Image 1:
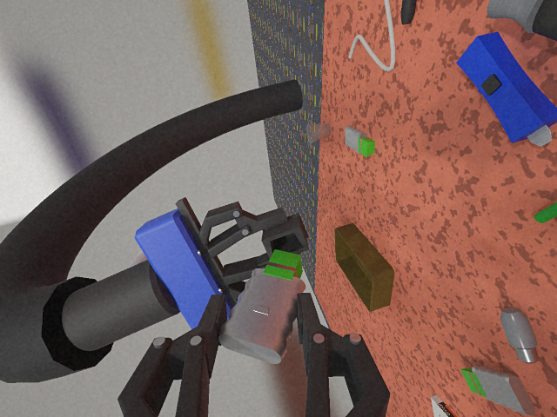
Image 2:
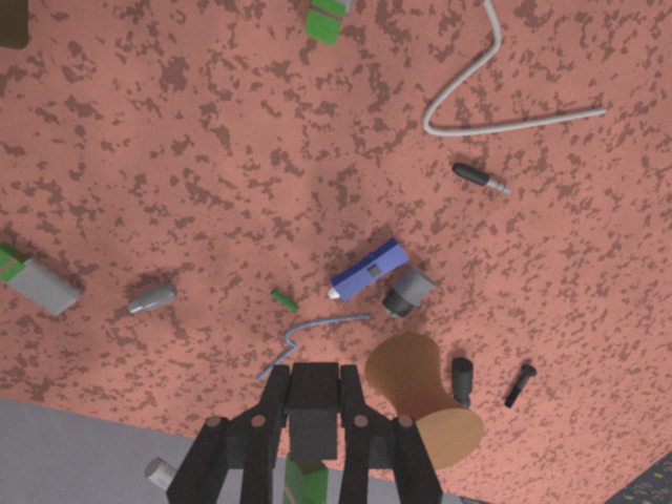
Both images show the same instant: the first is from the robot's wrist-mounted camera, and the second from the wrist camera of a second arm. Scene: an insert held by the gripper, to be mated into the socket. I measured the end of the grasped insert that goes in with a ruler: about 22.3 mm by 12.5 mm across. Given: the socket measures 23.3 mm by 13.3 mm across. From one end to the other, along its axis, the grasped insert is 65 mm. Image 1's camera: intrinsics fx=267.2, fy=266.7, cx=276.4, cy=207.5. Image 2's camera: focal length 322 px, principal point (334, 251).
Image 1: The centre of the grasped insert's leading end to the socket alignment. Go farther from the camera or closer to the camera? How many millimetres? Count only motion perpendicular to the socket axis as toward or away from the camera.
closer, 3 mm
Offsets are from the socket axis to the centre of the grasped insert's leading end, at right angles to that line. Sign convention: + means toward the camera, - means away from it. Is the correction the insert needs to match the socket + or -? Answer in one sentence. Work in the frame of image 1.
The correction is +.
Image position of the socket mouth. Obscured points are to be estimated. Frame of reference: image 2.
(315, 432)
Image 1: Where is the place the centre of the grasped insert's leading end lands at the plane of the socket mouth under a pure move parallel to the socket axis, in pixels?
(286, 249)
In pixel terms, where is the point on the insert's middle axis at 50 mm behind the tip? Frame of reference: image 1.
(260, 321)
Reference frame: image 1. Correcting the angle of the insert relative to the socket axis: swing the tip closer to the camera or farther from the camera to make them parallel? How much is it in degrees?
farther, 10.9 degrees
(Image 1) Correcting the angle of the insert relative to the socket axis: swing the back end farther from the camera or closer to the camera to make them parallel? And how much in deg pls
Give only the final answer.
closer, 10.9 degrees
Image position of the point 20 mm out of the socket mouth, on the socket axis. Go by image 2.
(315, 471)
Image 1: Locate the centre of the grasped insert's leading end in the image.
(287, 259)
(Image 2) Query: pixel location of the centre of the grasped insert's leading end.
(307, 460)
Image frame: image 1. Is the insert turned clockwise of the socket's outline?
Yes.
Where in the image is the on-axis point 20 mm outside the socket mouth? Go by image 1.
(285, 258)
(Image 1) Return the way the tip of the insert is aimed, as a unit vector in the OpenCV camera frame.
[0.30, -0.47, 0.83]
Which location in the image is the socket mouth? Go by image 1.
(285, 245)
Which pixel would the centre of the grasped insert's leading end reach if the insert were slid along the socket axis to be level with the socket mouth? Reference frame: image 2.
(307, 433)
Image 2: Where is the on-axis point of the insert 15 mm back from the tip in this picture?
(305, 497)
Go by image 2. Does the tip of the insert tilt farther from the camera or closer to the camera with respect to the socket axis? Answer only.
farther
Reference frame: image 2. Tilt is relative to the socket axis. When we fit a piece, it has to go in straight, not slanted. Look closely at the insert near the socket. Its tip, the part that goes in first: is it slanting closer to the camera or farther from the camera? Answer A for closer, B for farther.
B
